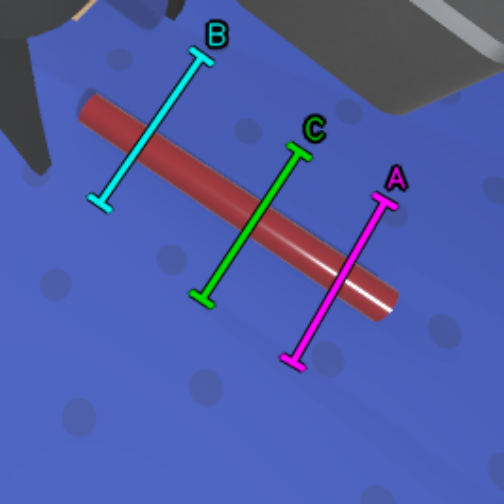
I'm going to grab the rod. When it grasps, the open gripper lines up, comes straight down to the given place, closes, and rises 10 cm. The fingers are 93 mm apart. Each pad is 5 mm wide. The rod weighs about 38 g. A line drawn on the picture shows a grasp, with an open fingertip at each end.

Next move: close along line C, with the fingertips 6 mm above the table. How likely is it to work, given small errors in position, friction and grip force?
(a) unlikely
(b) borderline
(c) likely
c
